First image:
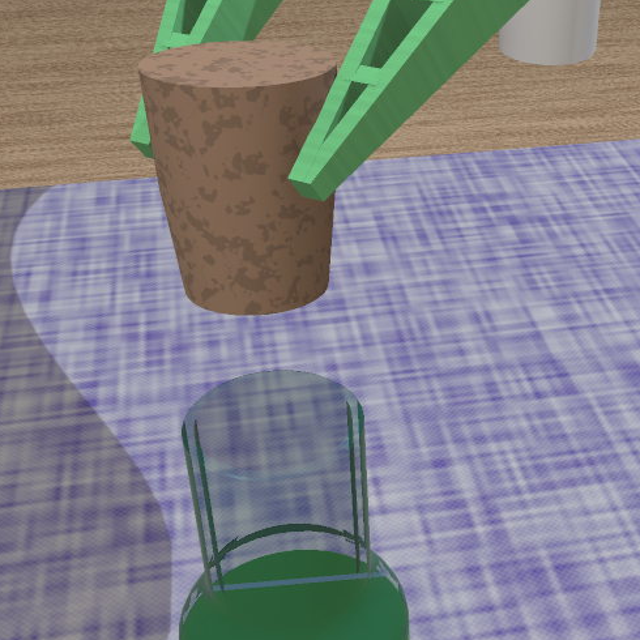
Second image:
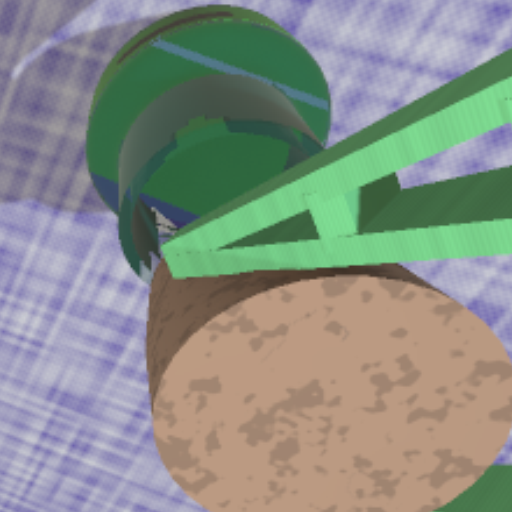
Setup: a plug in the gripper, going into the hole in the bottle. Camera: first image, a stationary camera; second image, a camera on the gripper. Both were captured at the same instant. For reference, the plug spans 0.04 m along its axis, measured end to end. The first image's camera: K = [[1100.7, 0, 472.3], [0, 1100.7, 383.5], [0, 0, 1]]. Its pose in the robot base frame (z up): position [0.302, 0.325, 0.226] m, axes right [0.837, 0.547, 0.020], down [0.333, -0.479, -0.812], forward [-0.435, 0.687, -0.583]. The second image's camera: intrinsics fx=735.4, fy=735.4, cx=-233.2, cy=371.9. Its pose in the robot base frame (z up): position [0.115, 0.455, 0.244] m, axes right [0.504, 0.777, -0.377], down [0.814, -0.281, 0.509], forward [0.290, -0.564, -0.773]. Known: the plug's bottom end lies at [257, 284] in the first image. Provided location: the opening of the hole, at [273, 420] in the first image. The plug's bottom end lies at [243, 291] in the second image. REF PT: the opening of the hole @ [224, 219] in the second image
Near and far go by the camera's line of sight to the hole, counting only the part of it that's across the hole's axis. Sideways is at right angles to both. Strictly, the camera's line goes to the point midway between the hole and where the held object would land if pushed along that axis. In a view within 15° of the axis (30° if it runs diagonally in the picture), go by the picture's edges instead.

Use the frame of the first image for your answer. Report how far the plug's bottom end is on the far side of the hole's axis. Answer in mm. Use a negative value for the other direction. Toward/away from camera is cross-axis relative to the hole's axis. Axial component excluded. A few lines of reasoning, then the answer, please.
The first image: leading end at [257, 284], hole at [273, 420]
The second image: leading end at [243, 291], hole at [224, 219]
Let g be the gap along the axis, d the offset away from the first image's camera, and s the offset to the right in the first image
s ≈ -0.3 mm
In the first image it looks 25.2 mm out along the axis: 0.8 g + 0.6 d = 25.2
In the second image it looks 11.6 mm out along the axis: 0.36 g - 0.69 d + 0.62 s = 11.6
Solving: g = 31.8 mm, d = -0.5 mm
Answer: -0.5
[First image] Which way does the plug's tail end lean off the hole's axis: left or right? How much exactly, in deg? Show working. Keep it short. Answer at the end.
Leading end at [257, 284]
30 mm back along its center line: [243, 123]
If it were straight, that would be at [240, 130]
The difference has a component of 3.7 px right
At about 6.01 px/mm, that's 3.7 / 6.01 = 0.6 mm
Its tail end leans asin(0.6 / 30) = 1° that way, so its leading end points left
Answer: Right, 1°
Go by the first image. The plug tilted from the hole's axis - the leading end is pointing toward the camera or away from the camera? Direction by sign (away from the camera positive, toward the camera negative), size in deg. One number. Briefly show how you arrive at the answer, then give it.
Leading end at [257, 284]
30 mm back along its center line: [243, 123]
If it were straight, that would be at [240, 130]
The difference has a component of 7.3 px away from the camera
At about 2.31 px/mm, that's 7.3 / 2.31 = 3.2 mm
Its tail end leans asin(3.2 / 30) = 6° that way, so its leading end points toward the camera
Answer: -6
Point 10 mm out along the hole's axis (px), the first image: [269, 380]
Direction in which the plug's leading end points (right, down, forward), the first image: [-0.02, 0.87, 0.49]
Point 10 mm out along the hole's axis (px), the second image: [230, 238]
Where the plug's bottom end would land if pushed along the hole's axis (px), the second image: [222, 220]
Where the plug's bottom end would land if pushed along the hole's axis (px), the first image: [272, 421]
